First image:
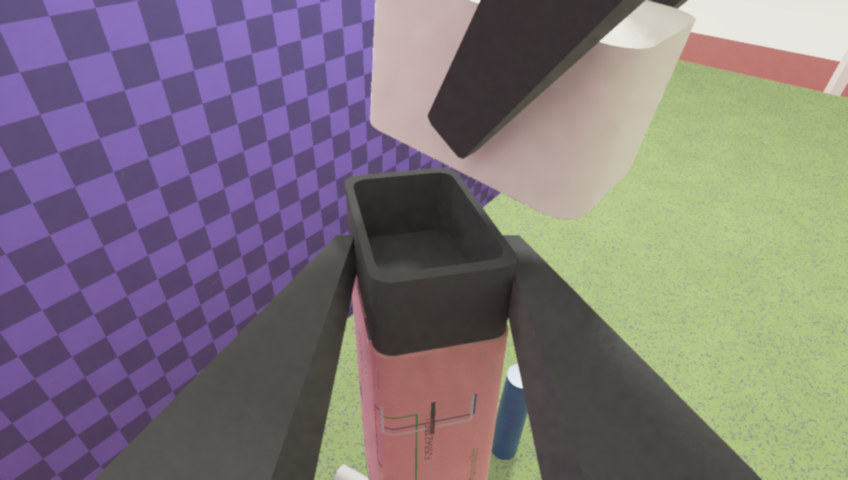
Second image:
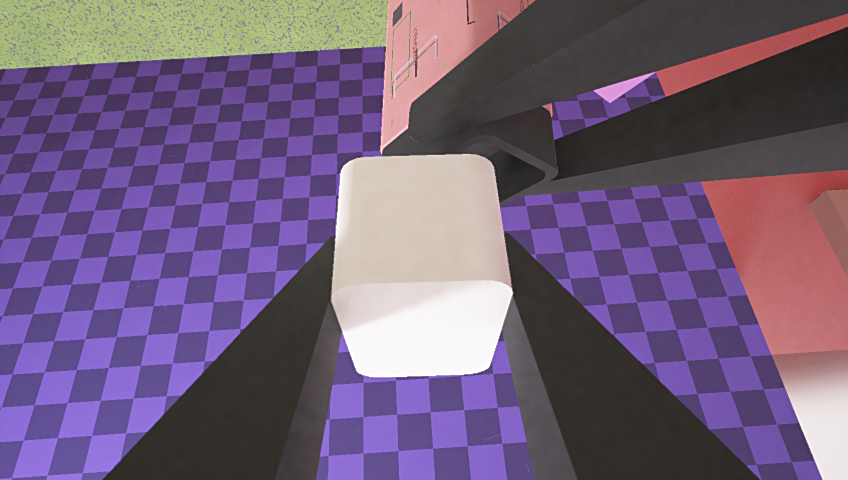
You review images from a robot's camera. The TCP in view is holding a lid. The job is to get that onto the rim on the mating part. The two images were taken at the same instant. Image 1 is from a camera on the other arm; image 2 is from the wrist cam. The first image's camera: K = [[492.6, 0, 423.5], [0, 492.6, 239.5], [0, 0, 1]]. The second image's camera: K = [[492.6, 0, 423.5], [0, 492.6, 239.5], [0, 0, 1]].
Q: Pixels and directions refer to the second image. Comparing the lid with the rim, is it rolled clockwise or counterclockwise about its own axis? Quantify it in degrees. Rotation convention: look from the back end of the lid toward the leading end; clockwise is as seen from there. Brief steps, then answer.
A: Across its leading end, its midline runs from (352, 227) to (485, 223)
Matched to the rim, that would run from (361, 201) to (468, 245)
So it's rolled about 38° counterclockwise
Answer: 38 degrees counterclockwise
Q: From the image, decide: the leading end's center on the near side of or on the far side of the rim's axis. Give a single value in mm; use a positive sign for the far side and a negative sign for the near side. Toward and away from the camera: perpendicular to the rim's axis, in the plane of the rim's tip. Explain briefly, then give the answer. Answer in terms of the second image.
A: The second image: leading end at (418, 225), rim at (463, 190)
The first image: leading end at (498, 141), rim at (420, 214)
Let g be the gap along the axis, d the offset away from the second image's camera, and s the offset to the right in the second image
s ≈ -13.2 mm
In the second image it looks 9.2 mm out along the axis: 0.87 g + 0.5 d + 0.02 s = 9.2
In the first image it looks 18.3 mm across the axis (right is positive): -0.81 d - 0.59 s = 18.3
Solving: g = 18.3 mm, d = -13.0 mm
Answer: -13.0
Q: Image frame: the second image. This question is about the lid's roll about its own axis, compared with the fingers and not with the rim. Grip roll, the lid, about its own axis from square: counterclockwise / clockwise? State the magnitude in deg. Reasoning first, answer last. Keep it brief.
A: Across its leading end, its midline runs from (352, 227) to (485, 223)
Square in the fingers, that would run from (352, 227) to (485, 223)
So it's rolled about 0°
Answer: 0 degrees
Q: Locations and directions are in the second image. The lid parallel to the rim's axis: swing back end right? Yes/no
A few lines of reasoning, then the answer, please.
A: Leading end at (418, 225)
30 mm back along its center line: (422, 325)
If it were straight, that would be at (417, 332)
The difference has a component of 5.8 px right
At about 4.02 px/mm, that's 5.8 / 4.02 = 1.4 mm
Its back end leans asin(1.4 / 30) = 3° that way, so its leading end points left
Answer: no
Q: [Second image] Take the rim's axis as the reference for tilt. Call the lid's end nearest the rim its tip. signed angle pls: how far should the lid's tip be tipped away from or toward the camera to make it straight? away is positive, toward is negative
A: -9°
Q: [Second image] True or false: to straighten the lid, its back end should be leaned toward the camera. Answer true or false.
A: false
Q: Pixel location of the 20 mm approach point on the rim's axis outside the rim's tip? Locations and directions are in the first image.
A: (421, 138)
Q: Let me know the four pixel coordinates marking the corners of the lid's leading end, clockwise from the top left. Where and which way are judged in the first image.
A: (358, 120), (449, 83), (638, 162), (571, 229)
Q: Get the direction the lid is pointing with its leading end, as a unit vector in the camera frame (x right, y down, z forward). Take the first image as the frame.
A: [-0.11, 0.76, 0.64]
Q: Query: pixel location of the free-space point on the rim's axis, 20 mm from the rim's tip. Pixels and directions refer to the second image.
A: (464, 248)
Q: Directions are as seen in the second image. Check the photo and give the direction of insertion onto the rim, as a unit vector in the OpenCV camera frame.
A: [0.01, -0.91, 0.41]
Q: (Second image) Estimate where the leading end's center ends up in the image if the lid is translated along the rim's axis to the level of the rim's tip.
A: (419, 168)
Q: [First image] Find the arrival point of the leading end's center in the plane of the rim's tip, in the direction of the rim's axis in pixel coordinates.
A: (491, 209)
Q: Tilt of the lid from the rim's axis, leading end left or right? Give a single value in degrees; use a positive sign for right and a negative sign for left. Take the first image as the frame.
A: -6
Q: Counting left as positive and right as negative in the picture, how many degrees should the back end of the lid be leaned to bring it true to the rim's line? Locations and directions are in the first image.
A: 6°
